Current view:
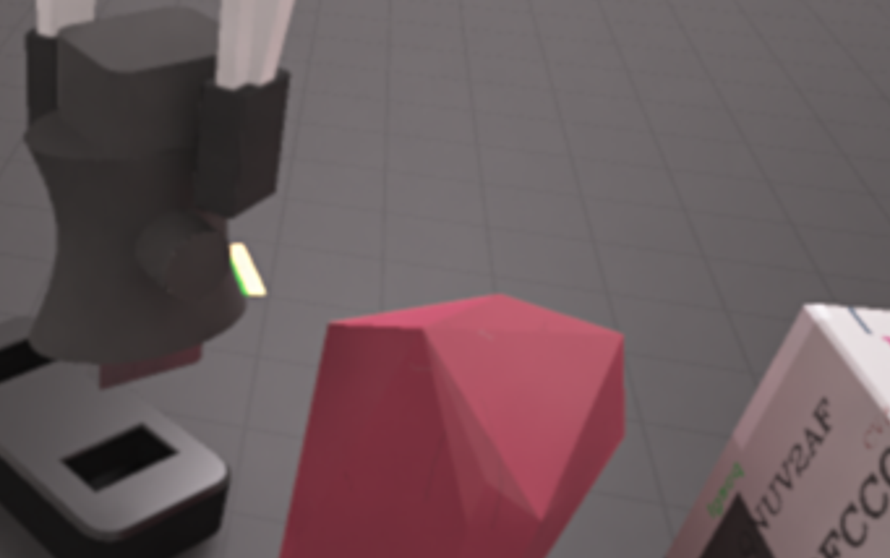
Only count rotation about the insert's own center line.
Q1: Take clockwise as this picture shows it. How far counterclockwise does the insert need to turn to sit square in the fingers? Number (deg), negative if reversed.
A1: +23
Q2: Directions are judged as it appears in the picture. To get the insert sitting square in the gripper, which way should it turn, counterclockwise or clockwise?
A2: counterclockwise
